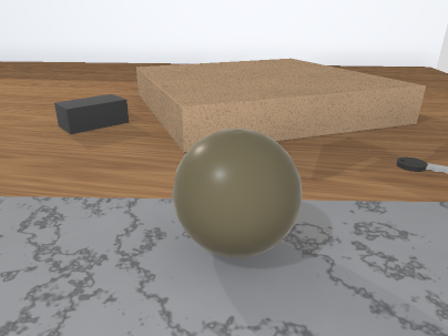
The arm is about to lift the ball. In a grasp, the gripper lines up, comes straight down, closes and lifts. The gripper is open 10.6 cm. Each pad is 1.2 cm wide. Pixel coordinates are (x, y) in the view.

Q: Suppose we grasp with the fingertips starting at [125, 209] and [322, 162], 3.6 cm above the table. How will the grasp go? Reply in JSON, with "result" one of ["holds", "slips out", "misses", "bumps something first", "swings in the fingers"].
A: {"result": "holds"}
